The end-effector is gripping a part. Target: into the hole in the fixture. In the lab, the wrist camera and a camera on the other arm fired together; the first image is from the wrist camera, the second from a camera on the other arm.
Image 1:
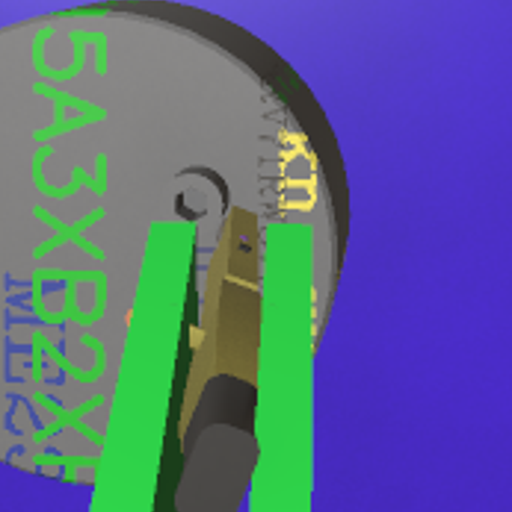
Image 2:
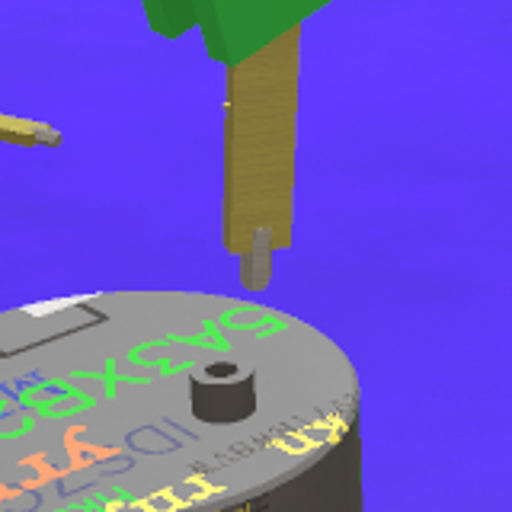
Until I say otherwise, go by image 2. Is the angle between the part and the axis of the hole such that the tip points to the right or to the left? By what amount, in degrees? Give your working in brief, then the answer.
Tip at (255, 285)
30 mm back along its center line: (262, 56)
If it were straight, that would be at (241, 47)
The difference has a component of 19.6 px to the right
At about 8.79 px/mm, that's 19.6 / 8.79 = 2.2 mm
Its rear end leans asin(2.2 / 30) = 4° that way, so its tip points to the left
Answer: 4° left
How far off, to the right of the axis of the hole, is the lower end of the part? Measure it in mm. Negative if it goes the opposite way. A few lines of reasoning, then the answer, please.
Tip at (255, 285), hole at (221, 369)
Gap along the axis ≈ 14.2 mm
Pushed straight in, it lands at (261, 388)
Its miss has a component of 38.5 px to the right
Scale that way ≈ 7.89 px/mm
Offset = 38.5 / 7.89 = 4.9 mm
Answer: 4.9
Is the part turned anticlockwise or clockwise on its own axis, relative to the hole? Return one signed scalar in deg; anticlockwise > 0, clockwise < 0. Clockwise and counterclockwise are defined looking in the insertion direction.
-21
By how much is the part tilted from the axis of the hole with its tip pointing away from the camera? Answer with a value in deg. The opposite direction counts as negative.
6
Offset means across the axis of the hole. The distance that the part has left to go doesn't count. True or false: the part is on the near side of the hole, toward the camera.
True
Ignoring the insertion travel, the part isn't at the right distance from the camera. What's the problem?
It's too close to the camera.
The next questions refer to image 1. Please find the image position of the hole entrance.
(191, 205)
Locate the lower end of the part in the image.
(234, 228)
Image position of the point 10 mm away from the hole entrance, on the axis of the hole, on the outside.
(177, 221)
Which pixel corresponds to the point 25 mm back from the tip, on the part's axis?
(230, 284)
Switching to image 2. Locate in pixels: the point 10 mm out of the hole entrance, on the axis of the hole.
(216, 299)
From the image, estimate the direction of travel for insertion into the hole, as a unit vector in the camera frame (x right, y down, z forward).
[0.06, 0.91, 0.41]
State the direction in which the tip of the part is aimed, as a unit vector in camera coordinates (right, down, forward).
[-0.02, 0.86, 0.50]
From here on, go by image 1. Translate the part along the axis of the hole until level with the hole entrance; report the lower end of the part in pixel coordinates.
(249, 204)
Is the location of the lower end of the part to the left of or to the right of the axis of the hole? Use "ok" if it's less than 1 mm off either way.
right
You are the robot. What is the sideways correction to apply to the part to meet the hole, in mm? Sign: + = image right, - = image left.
-7.7 mm
